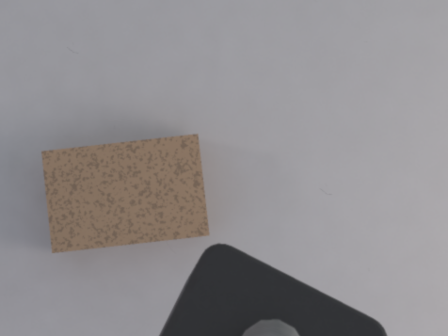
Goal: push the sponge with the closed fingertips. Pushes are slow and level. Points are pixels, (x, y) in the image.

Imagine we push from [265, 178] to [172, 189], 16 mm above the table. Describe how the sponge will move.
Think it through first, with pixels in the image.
In the image, it goes mostly left.
The center of mass is at [126, 194].
The push's line passes through the center of mass.
Pushing left, through the center of mass, slides it with almost no turn.
Answer: It slides along with almost no turn.
